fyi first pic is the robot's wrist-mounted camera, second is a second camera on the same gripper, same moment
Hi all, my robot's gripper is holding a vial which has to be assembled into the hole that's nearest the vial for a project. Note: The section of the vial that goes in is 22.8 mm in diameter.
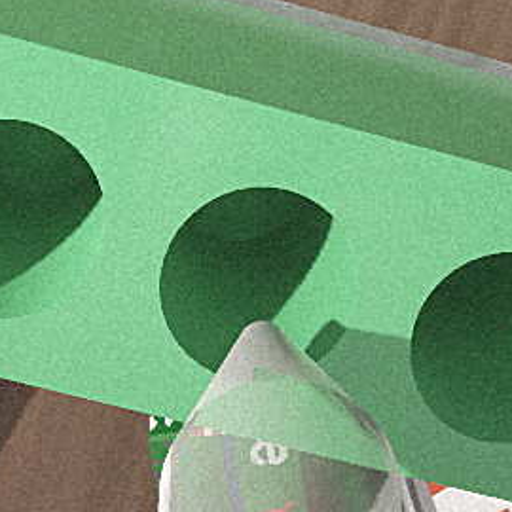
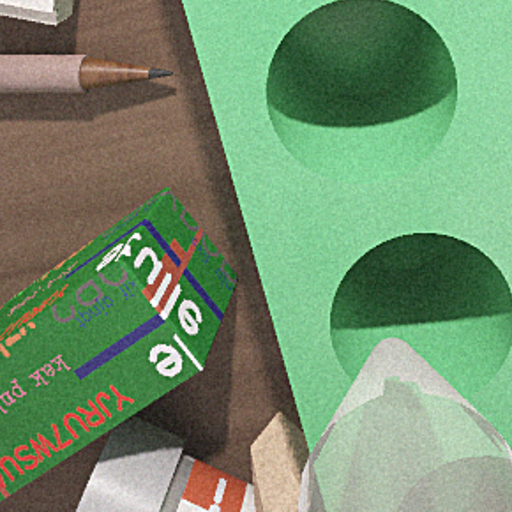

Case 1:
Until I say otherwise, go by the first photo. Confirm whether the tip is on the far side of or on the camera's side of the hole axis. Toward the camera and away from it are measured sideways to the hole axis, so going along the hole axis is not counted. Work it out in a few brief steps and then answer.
The first photo: tip at (262, 343), hole at (259, 284)
The second photo: tip at (392, 359), hole at (423, 322)
Let g be the gap along the axis, d the offset away from the first photo's camera, and s the offset to the right in the first photo
s ≈ -1.0 mm
In the first photo it looks 6.0 mm out along the axis: 0.55 g + 0.84 d + 0.01 s = 6.0
In the second photo it looks -4.9 mm across the axis (right is positive): -0.88 d + 0.48 s = -4.9
Solving: g = 3.3 mm, d = 5.0 mm
Final answer: far side

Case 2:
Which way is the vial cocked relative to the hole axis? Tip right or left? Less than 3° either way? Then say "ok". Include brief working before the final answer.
Tip at (262, 343)
20 mm back along its center line: (279, 491)
If it were straight, that would be at (288, 491)
The difference has a component of 8.0 px left
At about 10.57 px/mm, that's 8.0 / 10.57 = 0.8 mm
Its tail end leans asin(0.8 / 20) = 2° that way, so its tip points right
Final answer: ok

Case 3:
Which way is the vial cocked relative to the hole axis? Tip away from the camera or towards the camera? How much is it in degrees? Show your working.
If it were straight, the vial would be seen about 36° from end-on
It's seen about 36° from end-on
Its tail end leans 36 - 36 = 0°
Final answer: 0°
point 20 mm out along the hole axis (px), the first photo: (283, 411)
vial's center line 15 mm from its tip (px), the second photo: (405, 456)
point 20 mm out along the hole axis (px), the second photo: (451, 451)
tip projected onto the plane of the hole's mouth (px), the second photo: (389, 340)
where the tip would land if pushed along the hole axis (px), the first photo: (259, 324)

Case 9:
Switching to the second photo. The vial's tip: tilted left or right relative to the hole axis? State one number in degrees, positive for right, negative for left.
1

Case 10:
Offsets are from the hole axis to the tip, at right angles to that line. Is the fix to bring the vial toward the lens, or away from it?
Toward the lens, 1.7 mm.

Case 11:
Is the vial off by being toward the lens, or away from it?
Away from the lens, 1.7 mm.

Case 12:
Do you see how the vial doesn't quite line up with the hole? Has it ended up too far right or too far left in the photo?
It's ended up too far left.
